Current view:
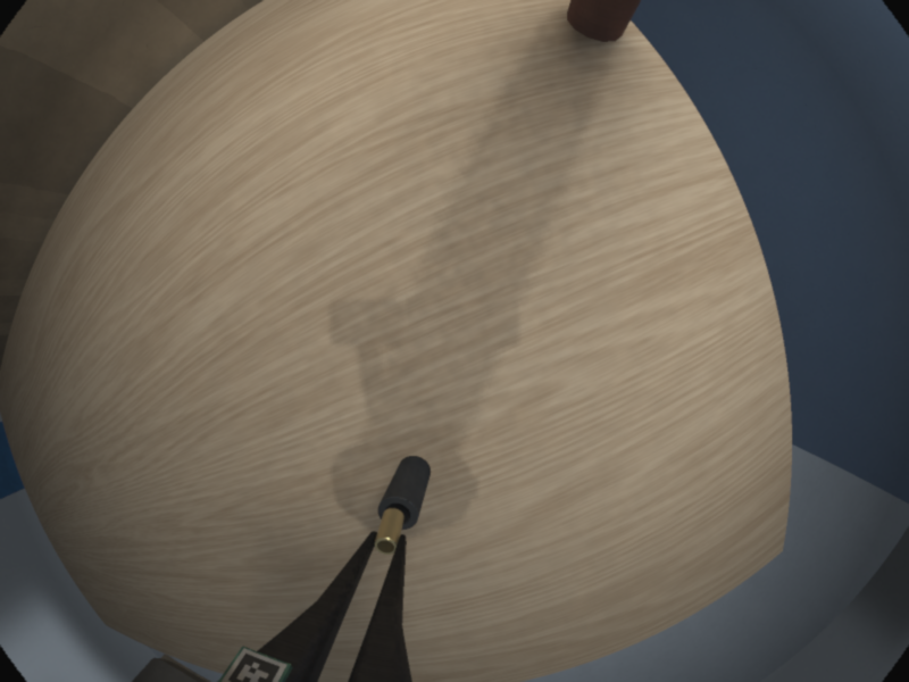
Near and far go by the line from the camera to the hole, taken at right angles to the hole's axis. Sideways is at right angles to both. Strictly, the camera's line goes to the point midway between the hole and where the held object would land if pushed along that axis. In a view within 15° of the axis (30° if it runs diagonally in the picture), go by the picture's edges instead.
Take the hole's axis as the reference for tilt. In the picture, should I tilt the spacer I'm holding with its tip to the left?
No
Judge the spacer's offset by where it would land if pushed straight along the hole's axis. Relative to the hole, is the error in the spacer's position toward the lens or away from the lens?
Toward the lens
